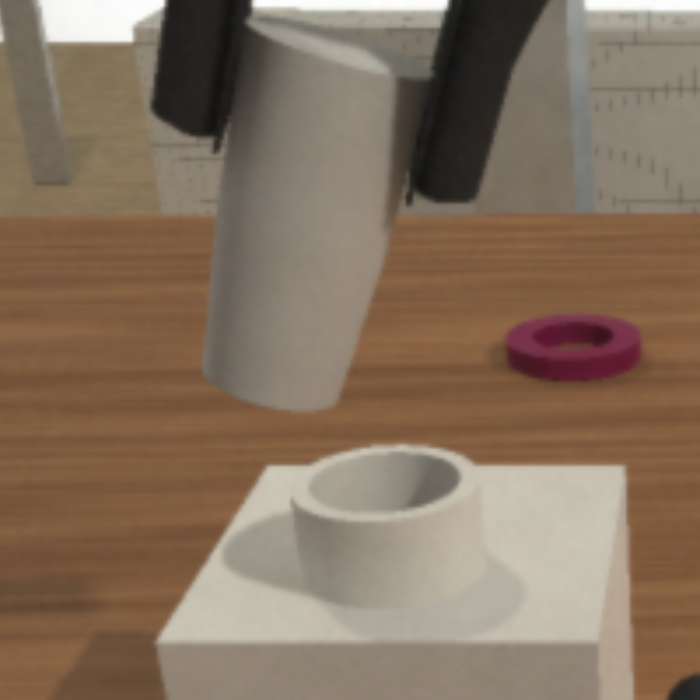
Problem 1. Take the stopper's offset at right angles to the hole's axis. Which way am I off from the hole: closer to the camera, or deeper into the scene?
Closer to the camera.
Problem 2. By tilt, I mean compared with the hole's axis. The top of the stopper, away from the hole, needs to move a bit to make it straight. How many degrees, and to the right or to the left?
18° to the left
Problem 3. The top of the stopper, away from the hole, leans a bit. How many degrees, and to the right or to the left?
18° to the right
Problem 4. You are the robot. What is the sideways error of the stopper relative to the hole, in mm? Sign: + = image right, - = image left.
-13 mm
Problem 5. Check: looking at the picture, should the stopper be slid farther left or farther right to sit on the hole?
Farther right
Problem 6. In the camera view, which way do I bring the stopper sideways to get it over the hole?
To the right
